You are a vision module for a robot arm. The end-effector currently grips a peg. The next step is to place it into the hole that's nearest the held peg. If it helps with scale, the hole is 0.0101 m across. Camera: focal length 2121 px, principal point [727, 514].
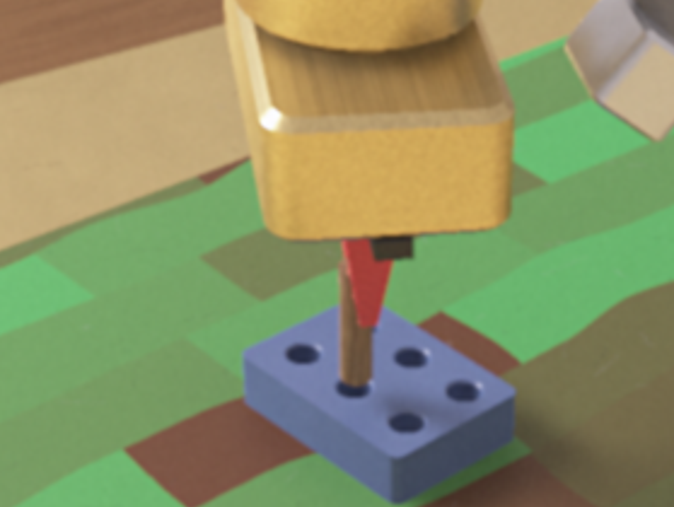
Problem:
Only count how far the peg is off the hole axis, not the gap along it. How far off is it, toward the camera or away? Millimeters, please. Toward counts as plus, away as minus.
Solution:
+5 mm
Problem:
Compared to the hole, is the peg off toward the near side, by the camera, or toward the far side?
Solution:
Toward the near side, 5 mm.
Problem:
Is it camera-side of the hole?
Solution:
Yes.
